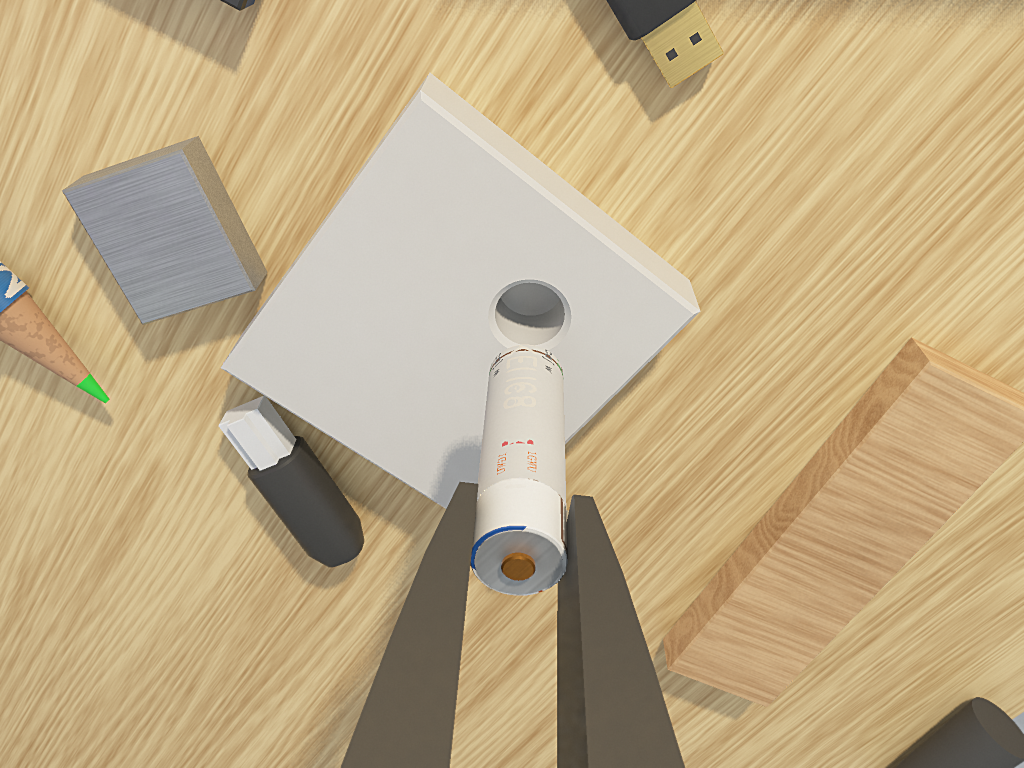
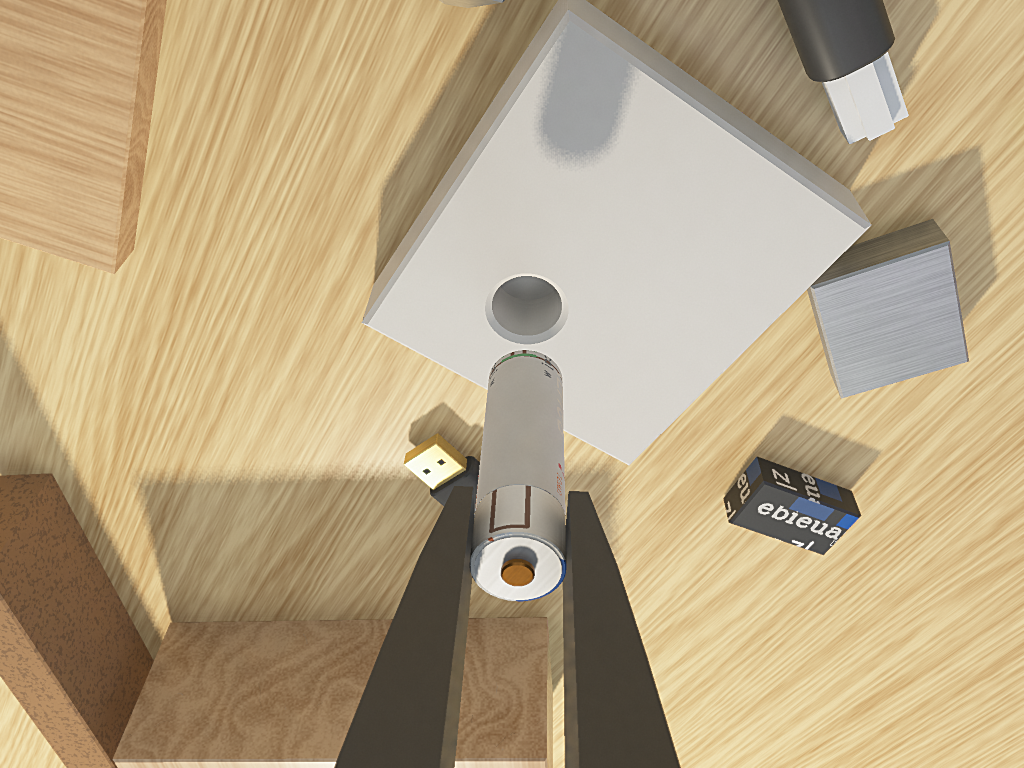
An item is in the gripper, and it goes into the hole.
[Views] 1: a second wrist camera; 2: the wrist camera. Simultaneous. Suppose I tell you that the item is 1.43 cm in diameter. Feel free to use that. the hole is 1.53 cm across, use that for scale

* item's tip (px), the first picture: (526, 375)
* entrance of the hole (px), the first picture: (529, 317)
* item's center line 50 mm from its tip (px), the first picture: (518, 563)
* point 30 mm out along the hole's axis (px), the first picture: (527, 388)
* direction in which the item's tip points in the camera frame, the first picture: [0.04, -0.55, 0.83]
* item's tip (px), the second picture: (525, 380)
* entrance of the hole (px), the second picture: (526, 309)
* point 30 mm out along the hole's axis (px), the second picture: (523, 394)
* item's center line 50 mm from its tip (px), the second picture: (517, 569)
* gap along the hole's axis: 25.2 mm
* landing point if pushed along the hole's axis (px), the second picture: (528, 310)
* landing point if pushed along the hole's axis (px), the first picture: (528, 316)
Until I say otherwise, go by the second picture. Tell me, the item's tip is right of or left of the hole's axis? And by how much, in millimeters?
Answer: right, 0.4 mm
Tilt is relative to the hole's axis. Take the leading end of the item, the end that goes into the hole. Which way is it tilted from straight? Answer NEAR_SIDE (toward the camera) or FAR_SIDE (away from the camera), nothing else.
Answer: FAR_SIDE
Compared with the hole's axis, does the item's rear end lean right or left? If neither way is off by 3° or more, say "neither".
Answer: neither
